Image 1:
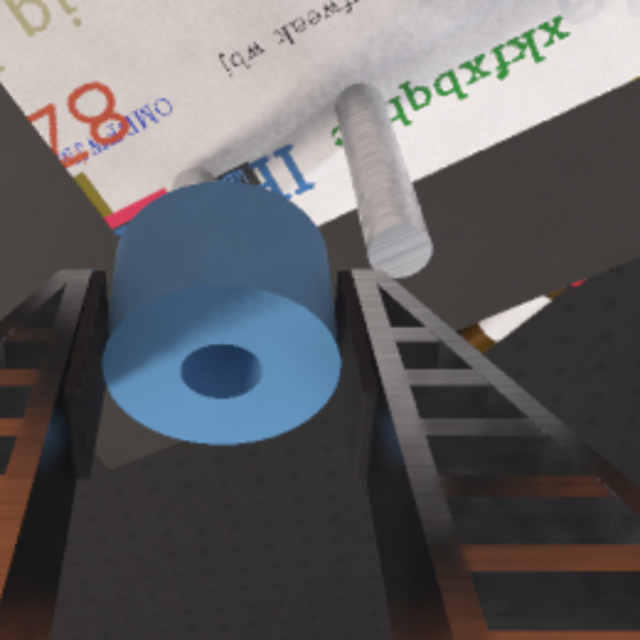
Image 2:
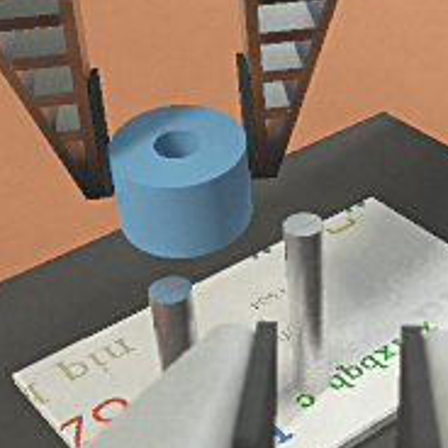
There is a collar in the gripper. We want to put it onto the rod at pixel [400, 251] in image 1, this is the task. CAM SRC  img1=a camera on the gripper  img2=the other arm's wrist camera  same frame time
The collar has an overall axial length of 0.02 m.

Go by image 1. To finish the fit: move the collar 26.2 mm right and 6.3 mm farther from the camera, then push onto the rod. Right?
Not yet. Swing the collar's rear end 6.5° closer to the camera, pivoting on its leading end. Then make that move, and slide it straight on.

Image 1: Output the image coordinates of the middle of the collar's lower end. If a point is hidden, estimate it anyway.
[221, 266]

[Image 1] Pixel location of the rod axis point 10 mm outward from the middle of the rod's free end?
[411, 291]

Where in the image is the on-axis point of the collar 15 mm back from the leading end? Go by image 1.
[221, 341]

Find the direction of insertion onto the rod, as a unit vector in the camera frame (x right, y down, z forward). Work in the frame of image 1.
[0.00, -0.62, 0.78]

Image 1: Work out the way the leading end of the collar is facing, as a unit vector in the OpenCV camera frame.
[0.00, -0.71, 0.71]

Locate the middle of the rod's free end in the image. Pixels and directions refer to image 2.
[303, 224]

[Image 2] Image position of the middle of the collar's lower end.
[186, 214]

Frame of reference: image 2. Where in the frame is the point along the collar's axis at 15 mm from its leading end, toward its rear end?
[180, 163]

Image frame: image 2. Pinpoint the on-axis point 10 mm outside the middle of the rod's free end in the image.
[301, 189]

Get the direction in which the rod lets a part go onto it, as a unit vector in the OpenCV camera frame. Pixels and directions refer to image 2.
[0.04, 0.84, 0.54]

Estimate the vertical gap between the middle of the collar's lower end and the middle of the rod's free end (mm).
6.0

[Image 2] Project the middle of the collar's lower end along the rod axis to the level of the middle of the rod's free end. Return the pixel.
[189, 235]

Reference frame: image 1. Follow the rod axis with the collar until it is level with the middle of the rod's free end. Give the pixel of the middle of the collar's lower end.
[221, 242]

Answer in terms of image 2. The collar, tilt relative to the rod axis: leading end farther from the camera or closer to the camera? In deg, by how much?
6.6° farther
